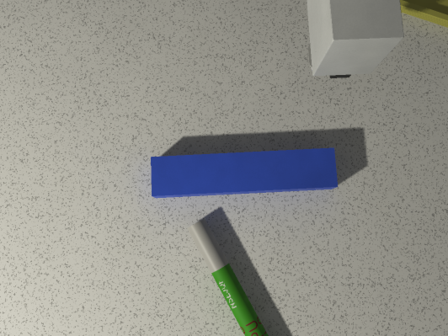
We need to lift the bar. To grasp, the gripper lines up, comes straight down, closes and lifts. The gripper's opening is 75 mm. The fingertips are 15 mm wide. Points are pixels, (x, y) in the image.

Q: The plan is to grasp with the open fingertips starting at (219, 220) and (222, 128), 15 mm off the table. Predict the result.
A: It's held firmly, and lifts cleanly.
